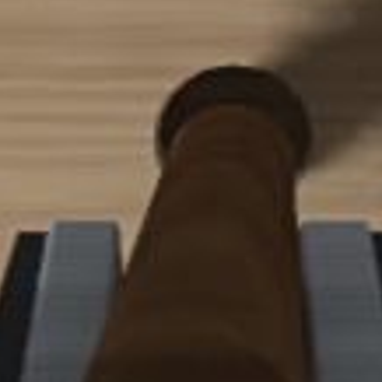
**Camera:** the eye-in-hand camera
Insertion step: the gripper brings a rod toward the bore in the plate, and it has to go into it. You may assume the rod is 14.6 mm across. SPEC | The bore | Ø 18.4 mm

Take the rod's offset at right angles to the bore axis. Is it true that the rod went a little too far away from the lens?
Yes
